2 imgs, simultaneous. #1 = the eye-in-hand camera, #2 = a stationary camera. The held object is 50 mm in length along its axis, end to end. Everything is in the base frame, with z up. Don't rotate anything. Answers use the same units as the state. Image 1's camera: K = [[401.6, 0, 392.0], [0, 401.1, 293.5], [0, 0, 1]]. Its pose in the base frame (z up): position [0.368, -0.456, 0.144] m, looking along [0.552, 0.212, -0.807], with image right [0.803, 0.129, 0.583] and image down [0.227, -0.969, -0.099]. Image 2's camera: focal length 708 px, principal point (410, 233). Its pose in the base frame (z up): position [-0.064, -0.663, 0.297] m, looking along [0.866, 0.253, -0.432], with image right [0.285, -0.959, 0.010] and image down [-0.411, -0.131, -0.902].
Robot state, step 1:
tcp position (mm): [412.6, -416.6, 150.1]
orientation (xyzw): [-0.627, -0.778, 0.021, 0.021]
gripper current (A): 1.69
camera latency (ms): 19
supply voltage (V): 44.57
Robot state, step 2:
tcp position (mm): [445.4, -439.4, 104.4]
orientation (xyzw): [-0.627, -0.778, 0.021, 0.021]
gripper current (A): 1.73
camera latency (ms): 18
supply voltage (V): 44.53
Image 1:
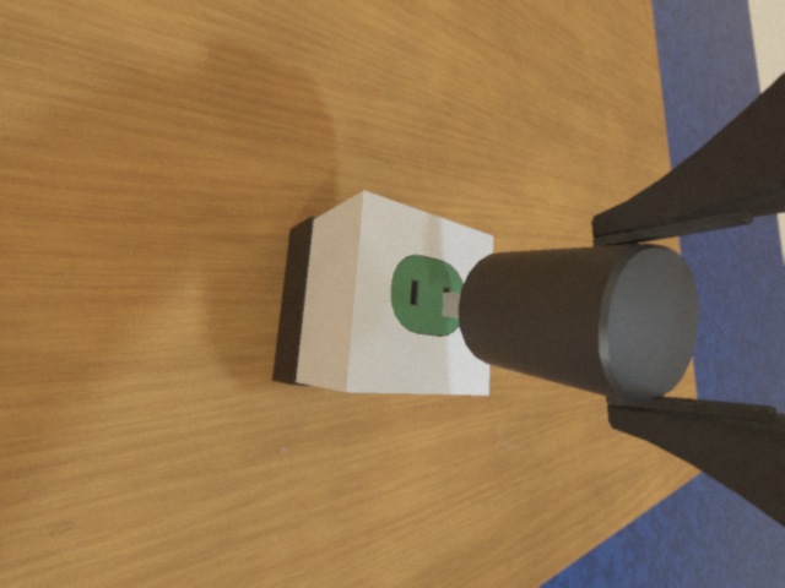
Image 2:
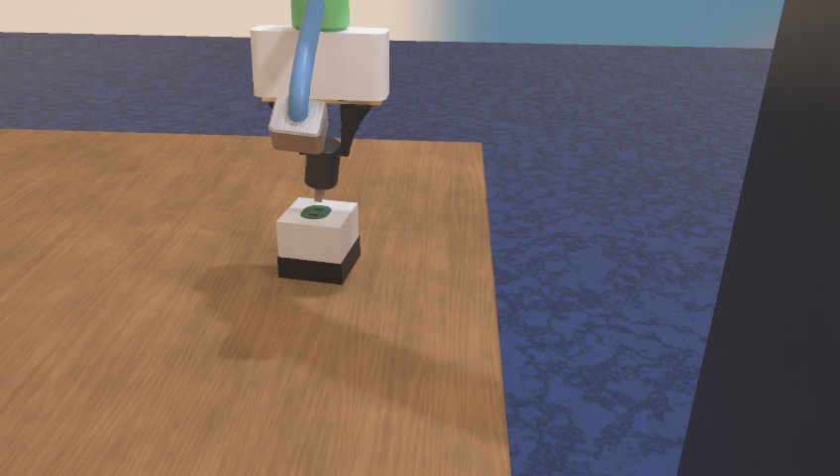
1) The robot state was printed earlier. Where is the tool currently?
[445.4, -439.4, 104.4]
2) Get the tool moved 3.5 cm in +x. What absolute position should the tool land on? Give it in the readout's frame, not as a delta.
[480.4, -439.4, 104.4]
